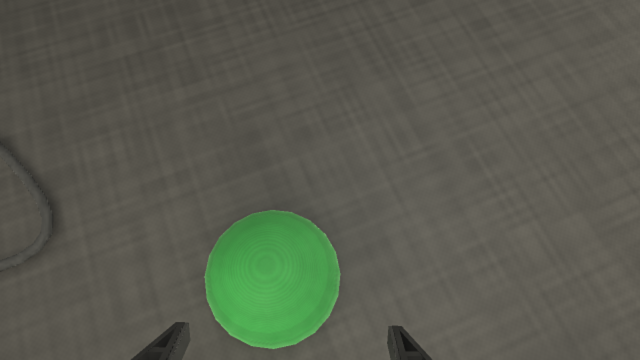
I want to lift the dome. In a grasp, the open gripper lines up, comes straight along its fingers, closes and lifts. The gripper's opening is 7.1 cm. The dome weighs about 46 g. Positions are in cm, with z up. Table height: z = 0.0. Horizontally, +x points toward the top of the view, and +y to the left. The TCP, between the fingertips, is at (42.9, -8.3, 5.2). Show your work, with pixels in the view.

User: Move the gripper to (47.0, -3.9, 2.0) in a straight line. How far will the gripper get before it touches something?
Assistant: Path of the gripper's tip: (288, 332) to (201, 240)
Height above the table: 5.2 cm to 2.0 cm
After 4.7 cm, a finger hits the dome at (305, 273).
Answer: About 4.7 cm
